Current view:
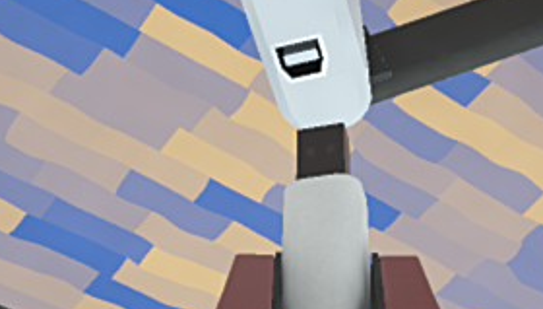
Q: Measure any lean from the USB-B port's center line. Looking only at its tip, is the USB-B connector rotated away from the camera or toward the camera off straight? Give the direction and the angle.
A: Toward the camera, 11°
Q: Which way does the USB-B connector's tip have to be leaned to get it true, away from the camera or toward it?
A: Away
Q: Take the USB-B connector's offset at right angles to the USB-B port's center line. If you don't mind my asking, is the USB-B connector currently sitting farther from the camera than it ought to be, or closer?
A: farther
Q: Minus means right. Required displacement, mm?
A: 4 mm
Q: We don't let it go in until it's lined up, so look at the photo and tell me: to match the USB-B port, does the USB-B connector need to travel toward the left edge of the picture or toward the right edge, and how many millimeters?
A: Toward the left edge, 4 mm
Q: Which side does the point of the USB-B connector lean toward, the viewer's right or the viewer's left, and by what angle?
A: The viewer's right, 2°
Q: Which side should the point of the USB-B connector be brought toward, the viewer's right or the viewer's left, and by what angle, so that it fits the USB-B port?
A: The viewer's left, 2°
